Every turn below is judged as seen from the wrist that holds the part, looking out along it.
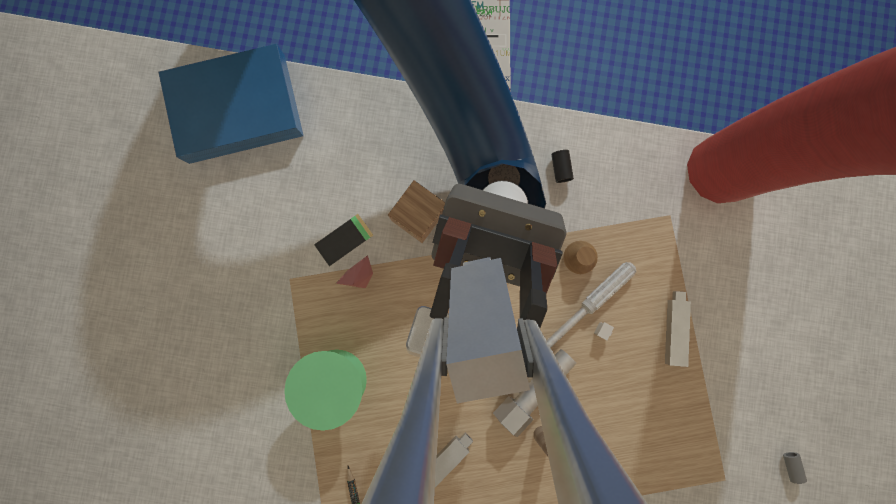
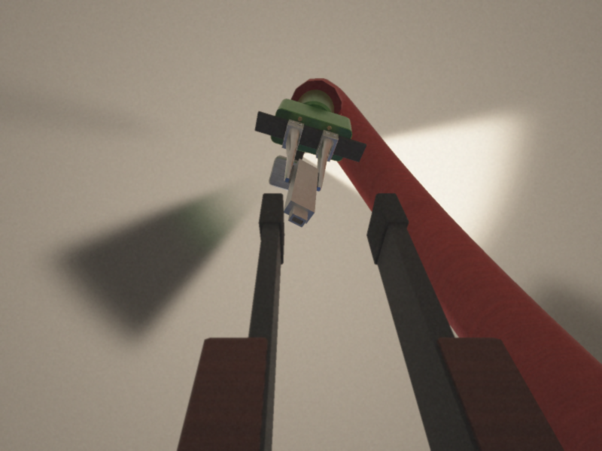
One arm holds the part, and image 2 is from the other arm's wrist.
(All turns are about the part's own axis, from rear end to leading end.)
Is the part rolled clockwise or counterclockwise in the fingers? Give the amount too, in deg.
counterclockwise, 13.4 degrees
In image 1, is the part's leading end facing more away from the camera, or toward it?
away
